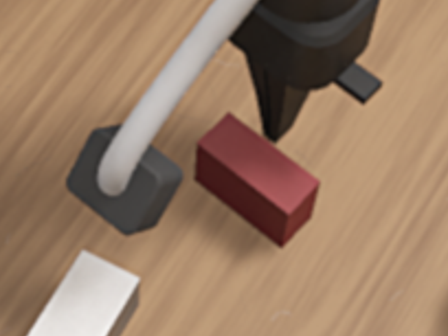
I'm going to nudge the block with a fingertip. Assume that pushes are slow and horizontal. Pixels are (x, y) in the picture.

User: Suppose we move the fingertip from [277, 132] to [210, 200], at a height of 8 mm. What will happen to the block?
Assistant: It slides, and turns counterclockwise by about 60° (seen from above).
